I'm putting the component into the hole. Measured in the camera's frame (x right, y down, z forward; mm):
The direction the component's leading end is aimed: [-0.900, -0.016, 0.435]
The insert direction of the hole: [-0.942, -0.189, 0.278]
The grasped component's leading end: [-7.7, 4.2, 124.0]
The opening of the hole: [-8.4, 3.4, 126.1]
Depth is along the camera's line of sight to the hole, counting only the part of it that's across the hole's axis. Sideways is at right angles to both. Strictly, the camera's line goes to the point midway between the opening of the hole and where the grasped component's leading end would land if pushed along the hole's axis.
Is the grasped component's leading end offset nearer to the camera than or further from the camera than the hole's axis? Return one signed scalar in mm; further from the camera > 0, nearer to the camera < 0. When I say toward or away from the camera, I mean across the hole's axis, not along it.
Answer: -1.8
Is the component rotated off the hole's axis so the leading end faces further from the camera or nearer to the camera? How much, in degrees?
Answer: Further, 10.4 degrees
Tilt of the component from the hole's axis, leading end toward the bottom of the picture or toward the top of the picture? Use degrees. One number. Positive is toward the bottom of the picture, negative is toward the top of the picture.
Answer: 8.8
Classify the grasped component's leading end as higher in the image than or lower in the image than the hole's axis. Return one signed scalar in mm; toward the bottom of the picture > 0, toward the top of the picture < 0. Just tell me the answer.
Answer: 0.8
